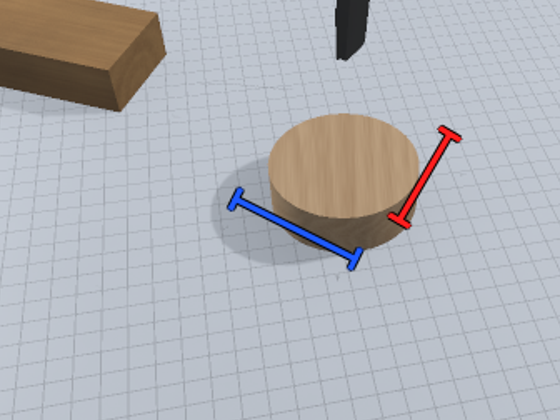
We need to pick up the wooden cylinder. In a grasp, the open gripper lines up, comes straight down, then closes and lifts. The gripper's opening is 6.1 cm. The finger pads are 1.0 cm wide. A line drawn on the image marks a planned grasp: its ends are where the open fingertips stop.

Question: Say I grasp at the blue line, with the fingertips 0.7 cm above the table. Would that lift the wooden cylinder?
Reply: No
